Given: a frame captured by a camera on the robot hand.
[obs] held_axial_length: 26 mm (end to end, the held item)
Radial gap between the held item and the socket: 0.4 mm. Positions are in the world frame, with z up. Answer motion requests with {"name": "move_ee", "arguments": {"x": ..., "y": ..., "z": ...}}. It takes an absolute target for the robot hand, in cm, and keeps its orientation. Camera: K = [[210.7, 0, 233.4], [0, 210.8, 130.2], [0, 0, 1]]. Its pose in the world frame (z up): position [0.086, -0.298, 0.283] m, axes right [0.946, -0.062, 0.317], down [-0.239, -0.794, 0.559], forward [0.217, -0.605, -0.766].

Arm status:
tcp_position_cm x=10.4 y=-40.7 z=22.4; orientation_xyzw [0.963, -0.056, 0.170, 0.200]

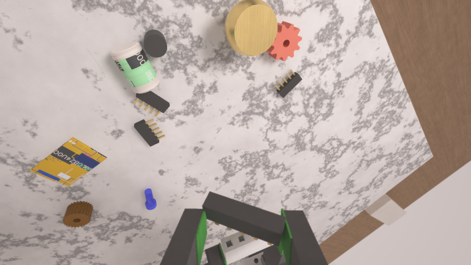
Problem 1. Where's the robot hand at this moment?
x=10.4 y=-40.7 z=22.4

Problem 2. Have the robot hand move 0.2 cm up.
{"name": "move_ee", "arguments": {"x": 10.4, "y": -40.7, "z": 22.6}}

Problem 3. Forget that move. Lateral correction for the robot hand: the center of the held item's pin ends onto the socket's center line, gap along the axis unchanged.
{"name": "move_ee", "arguments": {"x": 11.1, "y": -40.7, "z": 22.3}}
